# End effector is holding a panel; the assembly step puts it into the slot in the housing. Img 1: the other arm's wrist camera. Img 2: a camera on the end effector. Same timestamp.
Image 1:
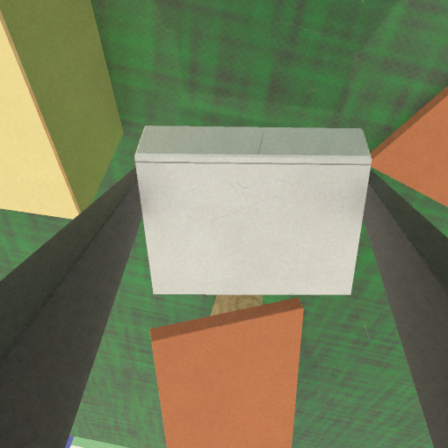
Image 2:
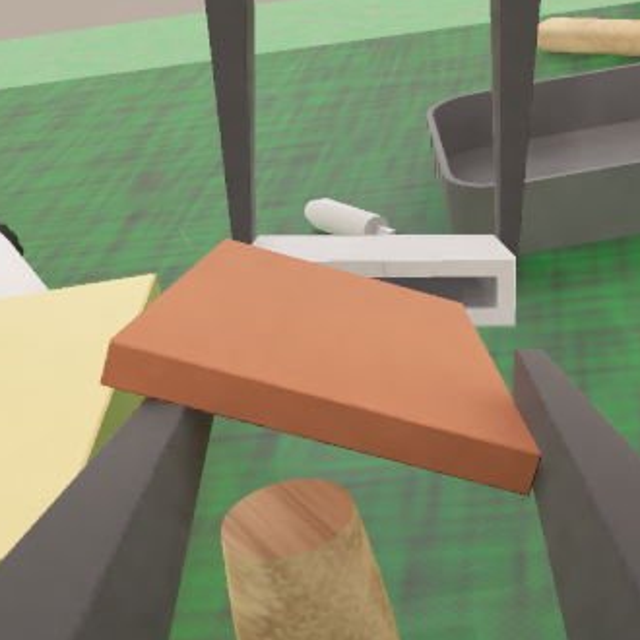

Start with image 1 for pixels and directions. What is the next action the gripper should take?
Roll the panel 16 degrees counterclockwise, as seen from its tail end. Move the panel 6.5 mm right and 3.4 mm away from the camera. Then push it straight in.

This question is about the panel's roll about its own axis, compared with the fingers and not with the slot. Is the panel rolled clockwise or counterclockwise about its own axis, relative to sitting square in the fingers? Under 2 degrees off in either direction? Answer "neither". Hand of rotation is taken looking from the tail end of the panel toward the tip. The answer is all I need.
clockwise
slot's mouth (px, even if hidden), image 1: [252, 277]
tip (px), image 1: [228, 317]
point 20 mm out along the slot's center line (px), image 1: [252, 328]
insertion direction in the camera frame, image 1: [0.03, -0.82, -0.57]
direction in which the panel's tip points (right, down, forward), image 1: [0.03, -0.82, -0.57]
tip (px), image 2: [341, 283]
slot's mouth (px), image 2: [378, 293]
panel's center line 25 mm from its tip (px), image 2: [339, 305]
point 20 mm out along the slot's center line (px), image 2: [380, 311]
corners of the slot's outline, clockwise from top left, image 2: [258, 278], [497, 276], [497, 308], [259, 311]
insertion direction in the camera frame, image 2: [-0.05, -0.22, 0.97]
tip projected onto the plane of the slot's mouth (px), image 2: [342, 274]
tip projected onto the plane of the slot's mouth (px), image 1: [227, 287]

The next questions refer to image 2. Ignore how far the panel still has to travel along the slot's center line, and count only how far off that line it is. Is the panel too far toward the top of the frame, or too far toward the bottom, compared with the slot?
Too far toward the top

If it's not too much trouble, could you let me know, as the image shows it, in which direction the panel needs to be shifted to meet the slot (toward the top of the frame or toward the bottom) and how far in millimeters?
Toward the bottom of the frame, 3.5 mm
